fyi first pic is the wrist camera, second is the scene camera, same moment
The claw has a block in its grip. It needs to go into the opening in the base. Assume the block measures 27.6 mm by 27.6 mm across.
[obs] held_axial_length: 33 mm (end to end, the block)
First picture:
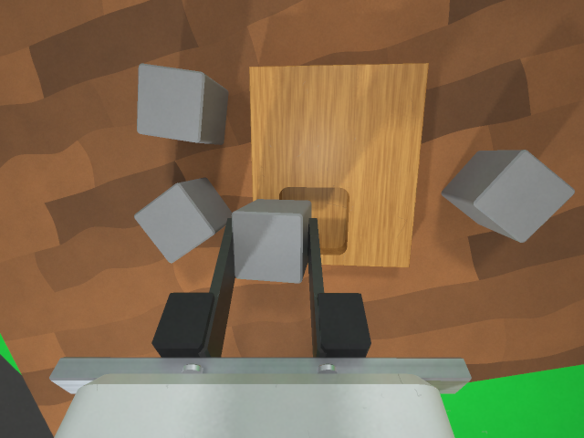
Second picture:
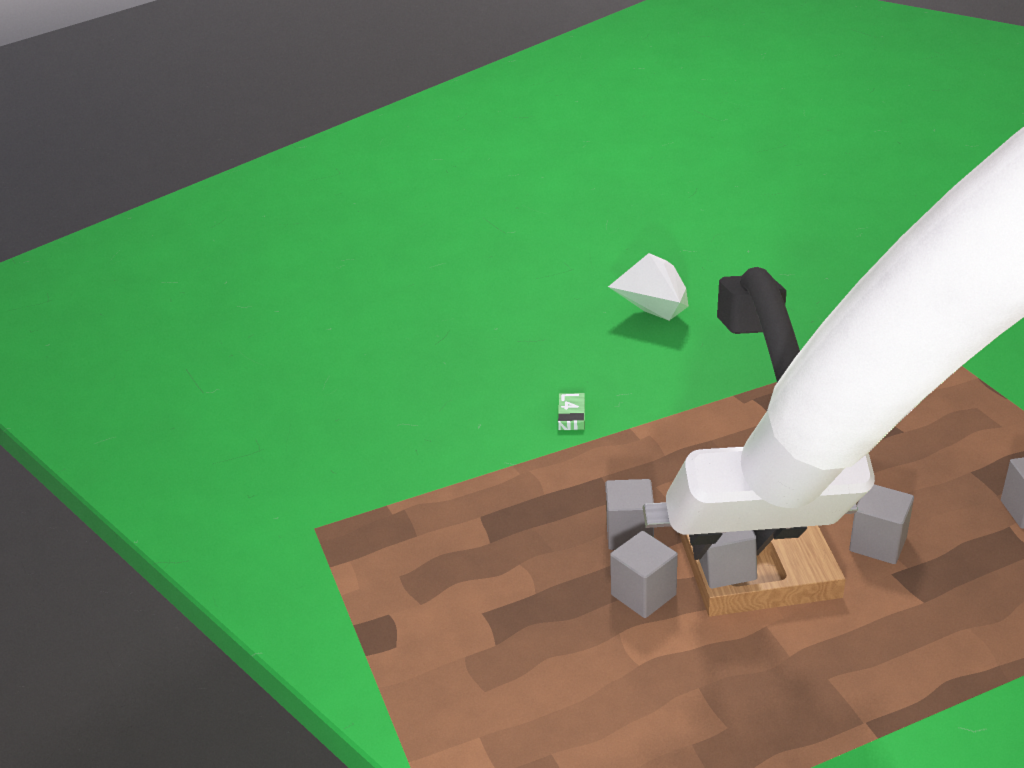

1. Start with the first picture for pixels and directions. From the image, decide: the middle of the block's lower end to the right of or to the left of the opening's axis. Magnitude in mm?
14.7 mm left

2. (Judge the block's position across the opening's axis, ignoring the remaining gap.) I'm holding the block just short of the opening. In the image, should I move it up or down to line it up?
up

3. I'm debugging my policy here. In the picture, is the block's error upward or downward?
Downward

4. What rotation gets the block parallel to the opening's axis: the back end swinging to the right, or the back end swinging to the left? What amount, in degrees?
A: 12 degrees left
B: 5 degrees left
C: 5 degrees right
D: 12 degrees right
C

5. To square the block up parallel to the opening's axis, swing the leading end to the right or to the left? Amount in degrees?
5 degrees left

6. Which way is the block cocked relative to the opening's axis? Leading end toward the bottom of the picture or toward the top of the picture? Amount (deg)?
0 degrees

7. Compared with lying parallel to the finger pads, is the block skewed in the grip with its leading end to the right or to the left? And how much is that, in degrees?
10 degrees right
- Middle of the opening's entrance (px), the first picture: (313, 221)
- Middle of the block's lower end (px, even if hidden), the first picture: (283, 227)
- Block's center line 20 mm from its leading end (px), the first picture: (274, 238)
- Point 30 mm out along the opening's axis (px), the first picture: (312, 239)
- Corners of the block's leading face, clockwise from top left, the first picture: (257, 200), (310, 201), (309, 254), (258, 251)
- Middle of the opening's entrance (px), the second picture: (750, 562)
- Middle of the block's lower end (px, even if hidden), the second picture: (727, 567)
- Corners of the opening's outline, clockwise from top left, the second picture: (714, 546), (770, 538), (789, 579), (730, 587)
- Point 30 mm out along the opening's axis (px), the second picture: (753, 523)
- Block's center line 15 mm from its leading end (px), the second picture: (726, 549)
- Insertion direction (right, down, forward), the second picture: [0.07, 0.81, 0.58]
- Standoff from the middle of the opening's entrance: 1.2 mm
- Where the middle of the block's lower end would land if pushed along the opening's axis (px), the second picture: (727, 569)
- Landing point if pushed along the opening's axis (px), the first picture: (283, 226)
